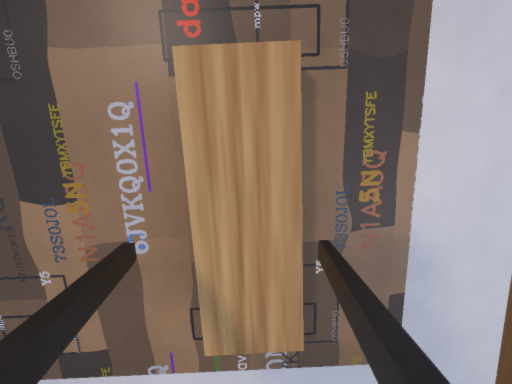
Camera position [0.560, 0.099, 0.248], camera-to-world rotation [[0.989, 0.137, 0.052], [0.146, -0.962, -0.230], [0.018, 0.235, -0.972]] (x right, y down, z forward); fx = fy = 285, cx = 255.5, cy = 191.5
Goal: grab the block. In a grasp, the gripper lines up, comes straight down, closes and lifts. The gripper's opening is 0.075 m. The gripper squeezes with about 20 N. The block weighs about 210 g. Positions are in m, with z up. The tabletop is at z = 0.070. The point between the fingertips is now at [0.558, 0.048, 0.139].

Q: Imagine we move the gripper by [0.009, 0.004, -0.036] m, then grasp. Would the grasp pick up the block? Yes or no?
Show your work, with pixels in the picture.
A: Open fingertips: [180, 217] and [321, 215]
Their height above the table: 0.033 m
Way in: clear.
The fingers overlap it by 0.005 m from their tips.
Width at the pads: 0.057 m
Once gripped, the pads press on it head-on.
Weight: about 210 g
Center of mass: [246, 208], 0.001 m horizontally from the middle of where it's gripped
The pads can hold that.
Answer: Yes

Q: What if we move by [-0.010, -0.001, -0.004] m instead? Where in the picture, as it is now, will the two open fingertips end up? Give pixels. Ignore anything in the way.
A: [113, 246] and [291, 244]

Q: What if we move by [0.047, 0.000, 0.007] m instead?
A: [250, 273] and [438, 271]

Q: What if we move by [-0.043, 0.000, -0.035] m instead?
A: [78, 210] and [222, 209]

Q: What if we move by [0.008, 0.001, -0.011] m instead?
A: [163, 239] and [330, 237]

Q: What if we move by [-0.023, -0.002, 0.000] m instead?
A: [78, 247] and [262, 245]

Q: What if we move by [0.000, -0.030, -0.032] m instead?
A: [155, 276] and [293, 274]
